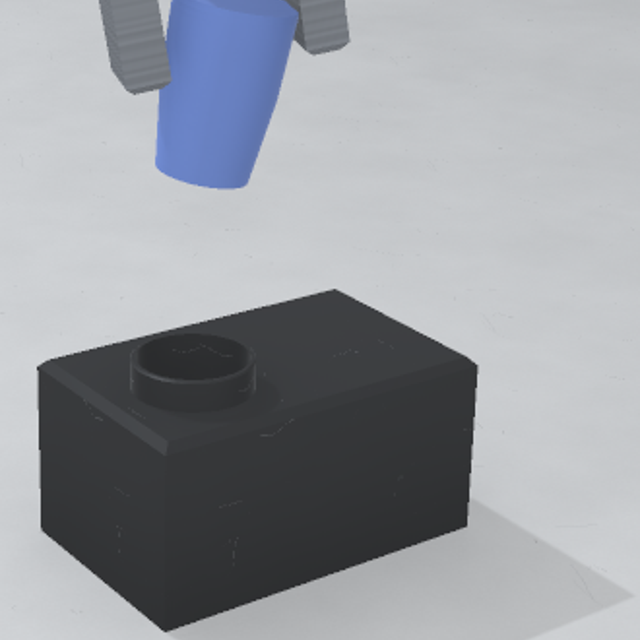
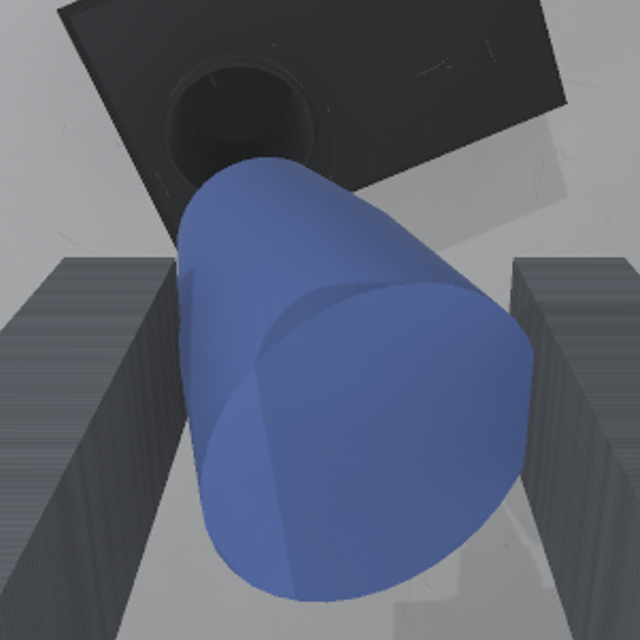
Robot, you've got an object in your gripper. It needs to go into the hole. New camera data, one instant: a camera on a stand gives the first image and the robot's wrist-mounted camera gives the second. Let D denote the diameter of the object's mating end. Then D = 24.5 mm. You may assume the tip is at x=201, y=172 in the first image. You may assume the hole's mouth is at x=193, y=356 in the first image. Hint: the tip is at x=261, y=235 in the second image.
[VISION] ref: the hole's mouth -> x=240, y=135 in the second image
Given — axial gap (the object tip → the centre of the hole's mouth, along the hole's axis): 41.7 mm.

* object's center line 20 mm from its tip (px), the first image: x=220, y=80
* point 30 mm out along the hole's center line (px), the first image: x=194, y=225
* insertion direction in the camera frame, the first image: [-0.03, 0.93, 0.37]
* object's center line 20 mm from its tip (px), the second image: x=312, y=322
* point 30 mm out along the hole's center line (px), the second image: x=246, y=197
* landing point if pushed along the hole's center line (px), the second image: x=248, y=137
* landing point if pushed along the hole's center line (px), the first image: x=200, y=356
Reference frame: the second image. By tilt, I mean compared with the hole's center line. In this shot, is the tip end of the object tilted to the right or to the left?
It's tilted to the left.
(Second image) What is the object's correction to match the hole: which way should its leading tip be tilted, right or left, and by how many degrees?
Right, 10 degrees
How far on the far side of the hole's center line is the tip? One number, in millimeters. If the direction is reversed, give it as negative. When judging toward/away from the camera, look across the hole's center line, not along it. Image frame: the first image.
-0.1
